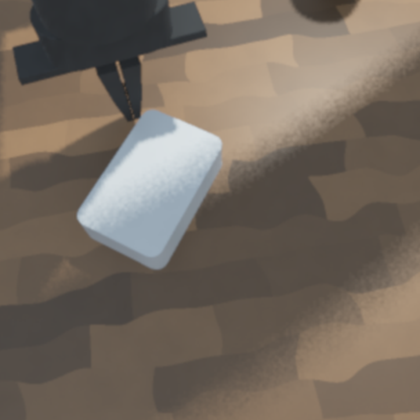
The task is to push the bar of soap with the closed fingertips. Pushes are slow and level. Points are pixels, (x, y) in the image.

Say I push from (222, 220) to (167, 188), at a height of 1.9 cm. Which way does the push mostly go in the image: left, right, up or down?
left

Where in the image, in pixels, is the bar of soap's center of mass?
(154, 187)

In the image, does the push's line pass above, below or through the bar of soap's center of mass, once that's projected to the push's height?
Through it

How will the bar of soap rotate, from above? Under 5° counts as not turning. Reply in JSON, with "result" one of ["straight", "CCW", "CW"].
{"result": "straight"}
